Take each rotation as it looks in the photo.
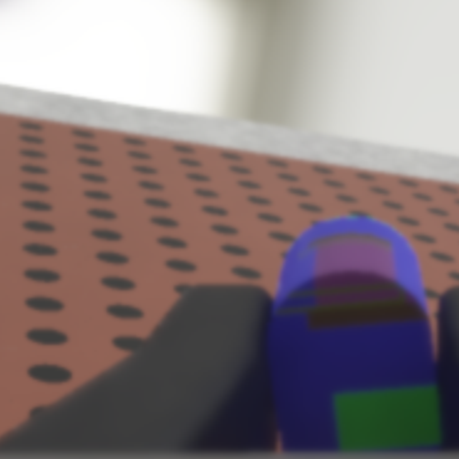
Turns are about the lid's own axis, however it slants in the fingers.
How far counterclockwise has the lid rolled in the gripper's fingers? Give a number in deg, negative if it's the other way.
+5
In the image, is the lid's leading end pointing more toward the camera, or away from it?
Away
